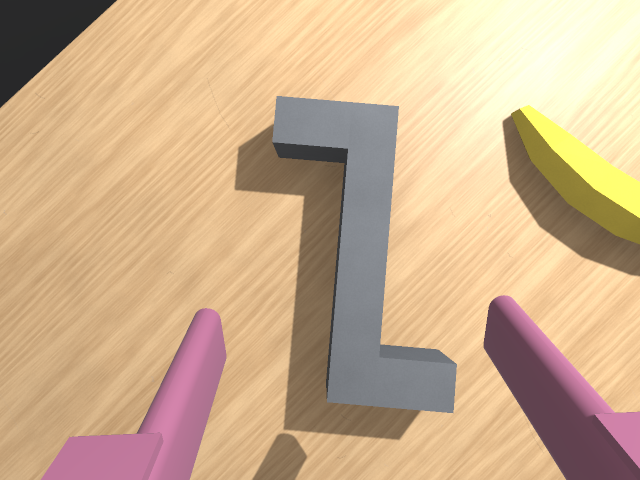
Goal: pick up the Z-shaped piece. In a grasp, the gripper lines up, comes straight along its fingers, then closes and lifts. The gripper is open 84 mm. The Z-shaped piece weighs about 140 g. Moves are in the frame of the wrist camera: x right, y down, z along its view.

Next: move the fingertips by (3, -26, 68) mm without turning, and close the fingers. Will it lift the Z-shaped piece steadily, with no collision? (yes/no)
yes

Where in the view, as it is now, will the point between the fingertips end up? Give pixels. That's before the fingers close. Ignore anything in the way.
(348, 247)

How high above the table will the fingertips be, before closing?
28 mm
